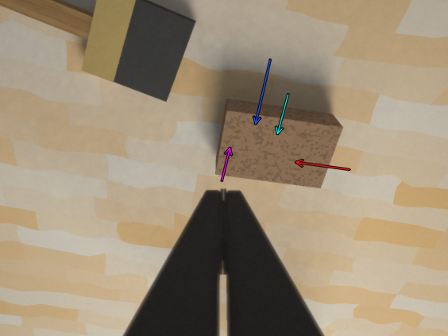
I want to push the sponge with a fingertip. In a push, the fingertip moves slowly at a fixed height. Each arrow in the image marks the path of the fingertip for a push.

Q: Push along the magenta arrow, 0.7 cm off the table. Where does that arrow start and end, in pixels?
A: From (221, 180) to (229, 148)

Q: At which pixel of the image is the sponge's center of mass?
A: (274, 144)

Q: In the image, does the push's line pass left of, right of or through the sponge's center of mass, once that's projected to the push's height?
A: Left of it

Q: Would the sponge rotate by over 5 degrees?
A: Yes.
